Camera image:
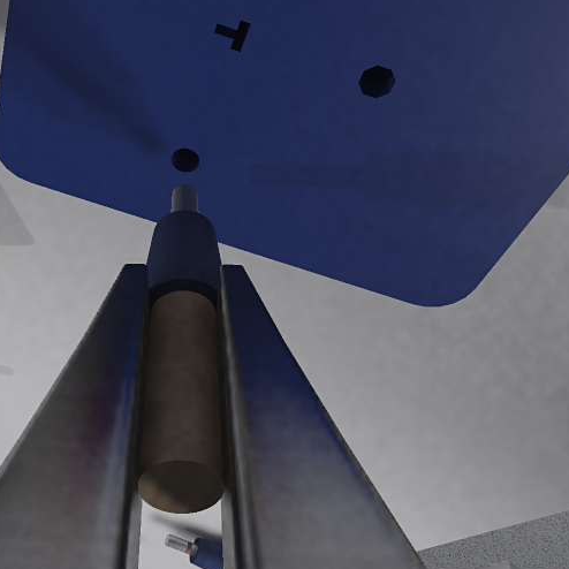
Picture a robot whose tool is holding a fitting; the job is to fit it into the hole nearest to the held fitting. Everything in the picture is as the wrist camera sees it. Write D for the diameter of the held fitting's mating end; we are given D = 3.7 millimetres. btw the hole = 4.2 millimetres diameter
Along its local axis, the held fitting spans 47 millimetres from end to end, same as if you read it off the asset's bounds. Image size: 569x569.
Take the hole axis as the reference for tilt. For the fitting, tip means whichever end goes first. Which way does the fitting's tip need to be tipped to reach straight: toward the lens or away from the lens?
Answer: Toward the lens, by 6°.

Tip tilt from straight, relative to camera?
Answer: 6° away from the camera.

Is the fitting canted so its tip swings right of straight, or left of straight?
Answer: Left

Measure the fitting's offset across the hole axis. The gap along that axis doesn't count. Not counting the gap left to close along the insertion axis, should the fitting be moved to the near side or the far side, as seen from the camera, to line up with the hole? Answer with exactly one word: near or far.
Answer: near
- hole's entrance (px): [185, 160]
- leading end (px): [185, 194]
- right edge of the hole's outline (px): [199, 163]
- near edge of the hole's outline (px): [188, 148]
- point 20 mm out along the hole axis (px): [162, 248]
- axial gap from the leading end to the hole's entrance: 6 mm
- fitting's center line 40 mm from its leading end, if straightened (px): [127, 438]
